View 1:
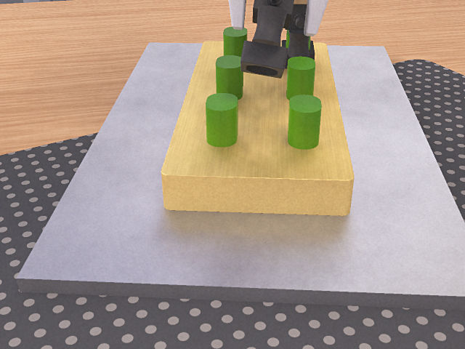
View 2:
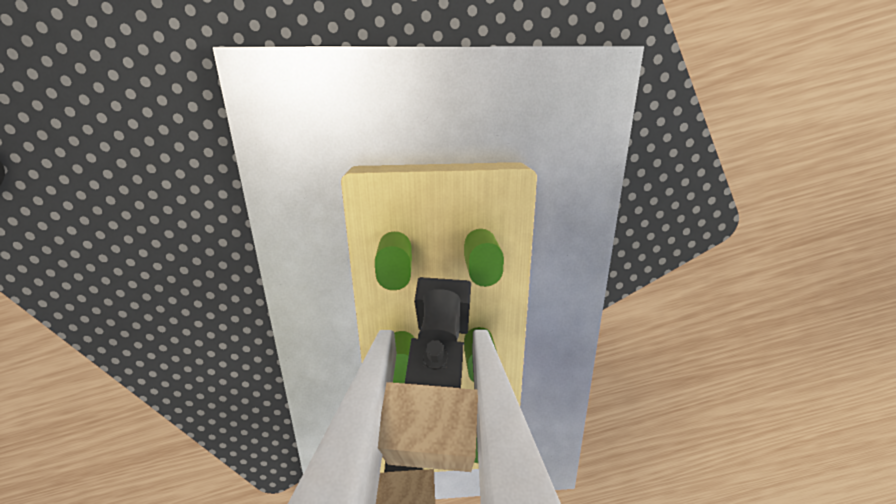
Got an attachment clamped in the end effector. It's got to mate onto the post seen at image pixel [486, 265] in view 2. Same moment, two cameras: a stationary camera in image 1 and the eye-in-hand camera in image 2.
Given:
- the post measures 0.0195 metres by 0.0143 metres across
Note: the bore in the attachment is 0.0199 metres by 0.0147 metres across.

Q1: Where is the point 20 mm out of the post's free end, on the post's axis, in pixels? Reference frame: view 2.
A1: (495, 287)
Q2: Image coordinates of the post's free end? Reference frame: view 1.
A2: (221, 101)
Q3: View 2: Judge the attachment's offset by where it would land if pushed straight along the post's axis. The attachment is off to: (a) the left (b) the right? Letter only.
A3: a
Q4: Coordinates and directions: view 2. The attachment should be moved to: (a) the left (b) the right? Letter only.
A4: b
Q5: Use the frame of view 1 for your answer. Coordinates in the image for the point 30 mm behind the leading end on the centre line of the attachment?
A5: (273, 4)
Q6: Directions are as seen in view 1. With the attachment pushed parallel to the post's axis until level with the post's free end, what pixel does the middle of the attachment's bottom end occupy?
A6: (261, 96)
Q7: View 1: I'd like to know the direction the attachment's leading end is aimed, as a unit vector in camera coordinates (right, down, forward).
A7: [-0.18, 0.98, 0.00]
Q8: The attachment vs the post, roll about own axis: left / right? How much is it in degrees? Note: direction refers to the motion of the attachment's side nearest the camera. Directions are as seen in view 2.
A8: right, 1°
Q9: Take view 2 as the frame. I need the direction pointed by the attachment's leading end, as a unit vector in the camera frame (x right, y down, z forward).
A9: [0.08, -0.81, 0.59]
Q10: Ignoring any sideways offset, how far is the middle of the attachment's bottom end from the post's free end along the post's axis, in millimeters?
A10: 12.8 mm
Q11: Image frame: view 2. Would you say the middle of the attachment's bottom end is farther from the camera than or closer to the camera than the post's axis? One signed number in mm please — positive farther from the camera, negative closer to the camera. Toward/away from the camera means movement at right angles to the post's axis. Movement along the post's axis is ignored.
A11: 2.1
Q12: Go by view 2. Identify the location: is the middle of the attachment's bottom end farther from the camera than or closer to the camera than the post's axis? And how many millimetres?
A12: farther, 2.1 mm
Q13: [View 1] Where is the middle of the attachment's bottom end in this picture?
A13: (261, 70)
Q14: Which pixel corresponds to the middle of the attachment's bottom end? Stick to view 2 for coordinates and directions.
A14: (444, 295)
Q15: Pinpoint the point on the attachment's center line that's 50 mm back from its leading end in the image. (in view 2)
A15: (429, 436)
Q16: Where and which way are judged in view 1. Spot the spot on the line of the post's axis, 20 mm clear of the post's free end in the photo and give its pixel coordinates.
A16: (221, 59)
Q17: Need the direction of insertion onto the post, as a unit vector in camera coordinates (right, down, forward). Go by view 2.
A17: [-0.07, -0.38, 0.92]
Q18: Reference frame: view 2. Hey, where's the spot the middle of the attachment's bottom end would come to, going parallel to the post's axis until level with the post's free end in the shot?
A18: (443, 281)
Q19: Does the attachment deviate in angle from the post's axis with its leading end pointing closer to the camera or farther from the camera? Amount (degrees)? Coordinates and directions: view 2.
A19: closer, 29°
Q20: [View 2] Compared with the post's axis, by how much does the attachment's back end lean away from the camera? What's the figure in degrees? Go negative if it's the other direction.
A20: 29
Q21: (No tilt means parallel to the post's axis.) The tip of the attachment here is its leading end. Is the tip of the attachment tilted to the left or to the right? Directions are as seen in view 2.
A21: The tip is tilted to the right.
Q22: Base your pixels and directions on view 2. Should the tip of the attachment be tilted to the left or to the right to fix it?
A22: The tip should be tilted to the left.
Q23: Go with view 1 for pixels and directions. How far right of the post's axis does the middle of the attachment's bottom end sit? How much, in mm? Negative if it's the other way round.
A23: 18.1
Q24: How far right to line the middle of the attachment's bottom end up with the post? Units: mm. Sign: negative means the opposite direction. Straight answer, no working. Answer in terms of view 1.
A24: -18.1
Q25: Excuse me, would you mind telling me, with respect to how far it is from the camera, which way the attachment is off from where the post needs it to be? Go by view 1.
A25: Too far from the camera
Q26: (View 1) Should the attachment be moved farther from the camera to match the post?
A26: No
